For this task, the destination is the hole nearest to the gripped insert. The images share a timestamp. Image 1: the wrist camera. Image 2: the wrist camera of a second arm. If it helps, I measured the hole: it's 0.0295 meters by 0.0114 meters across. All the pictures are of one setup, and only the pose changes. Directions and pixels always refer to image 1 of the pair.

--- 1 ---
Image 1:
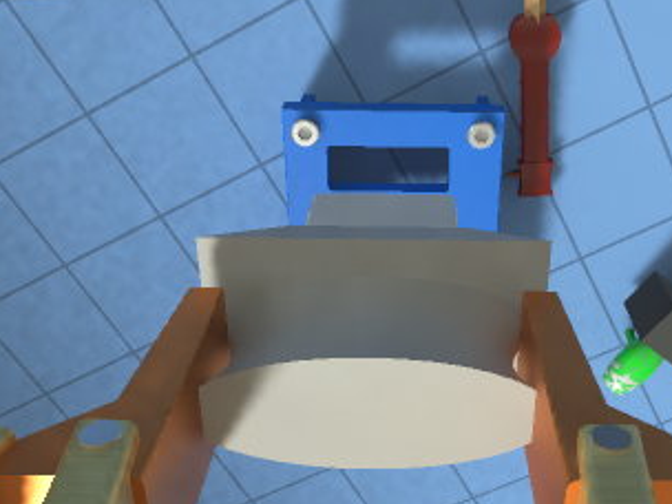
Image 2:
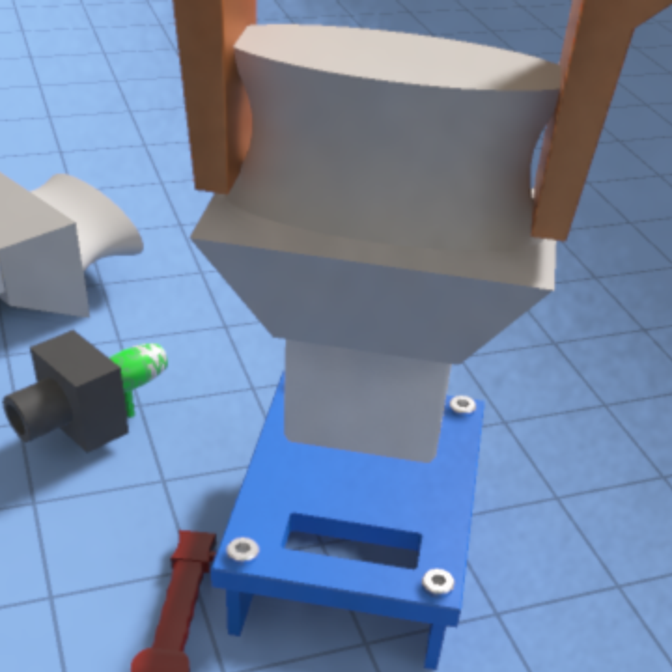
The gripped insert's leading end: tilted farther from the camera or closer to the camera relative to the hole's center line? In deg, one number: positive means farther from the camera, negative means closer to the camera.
0

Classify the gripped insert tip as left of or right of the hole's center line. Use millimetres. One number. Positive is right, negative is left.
0.0

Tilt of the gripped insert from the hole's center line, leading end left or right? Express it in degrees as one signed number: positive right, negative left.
0

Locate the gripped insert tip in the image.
[384, 217]

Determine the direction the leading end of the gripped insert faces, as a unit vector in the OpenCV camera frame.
[-0.01, -0.45, 0.89]

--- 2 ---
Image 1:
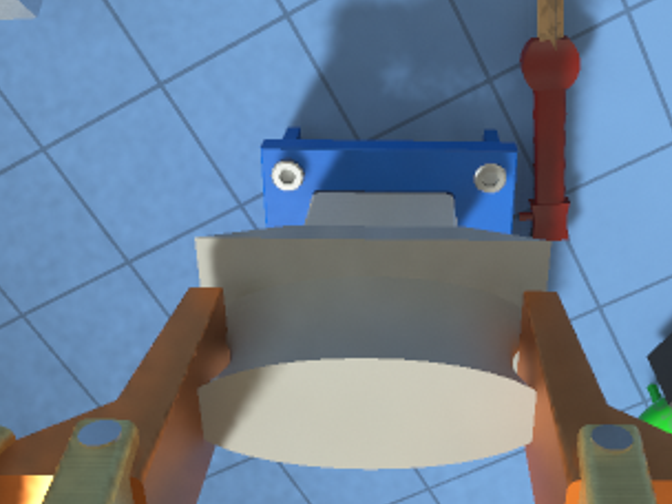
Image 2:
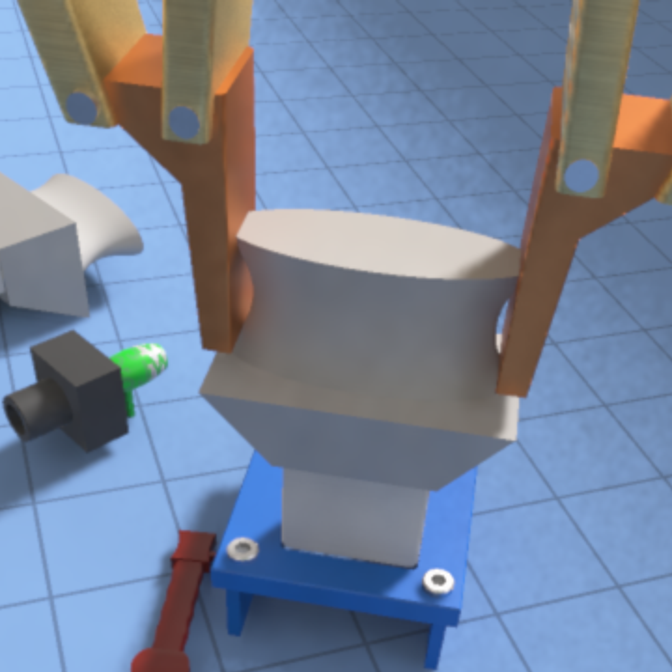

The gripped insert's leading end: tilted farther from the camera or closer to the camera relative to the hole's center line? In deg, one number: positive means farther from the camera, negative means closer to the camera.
0

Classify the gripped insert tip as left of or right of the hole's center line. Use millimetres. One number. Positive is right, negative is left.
0.0

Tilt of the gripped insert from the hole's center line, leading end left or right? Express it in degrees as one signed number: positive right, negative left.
0

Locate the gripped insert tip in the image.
[383, 216]

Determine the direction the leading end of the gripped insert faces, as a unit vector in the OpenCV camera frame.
[-0.01, -0.46, 0.89]

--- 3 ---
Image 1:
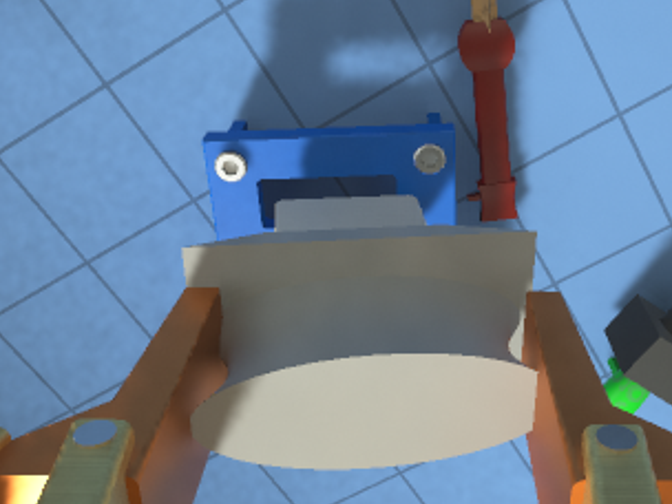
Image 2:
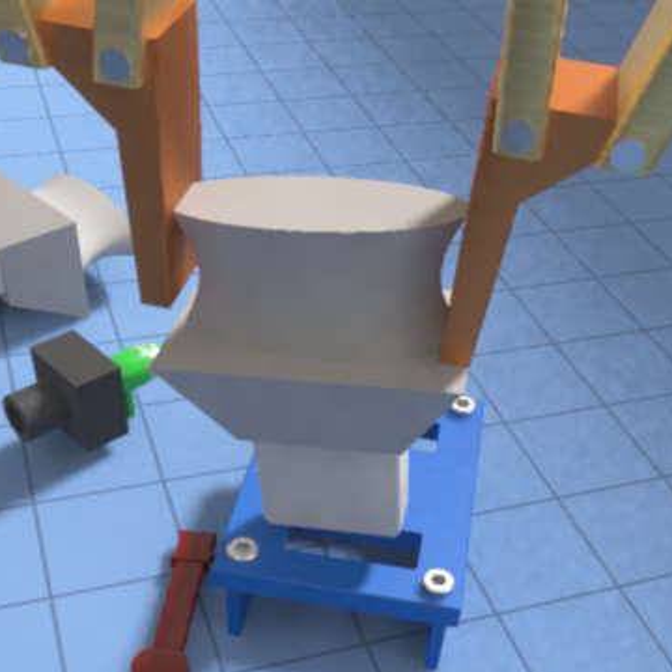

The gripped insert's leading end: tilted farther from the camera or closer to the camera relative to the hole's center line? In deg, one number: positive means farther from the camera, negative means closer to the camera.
2

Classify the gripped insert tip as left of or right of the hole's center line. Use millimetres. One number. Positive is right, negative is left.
4.5

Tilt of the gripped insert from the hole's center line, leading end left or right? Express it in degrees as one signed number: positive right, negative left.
-6

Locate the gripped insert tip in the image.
[347, 221]

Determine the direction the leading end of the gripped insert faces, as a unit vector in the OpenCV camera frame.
[-0.15, -0.44, 0.89]
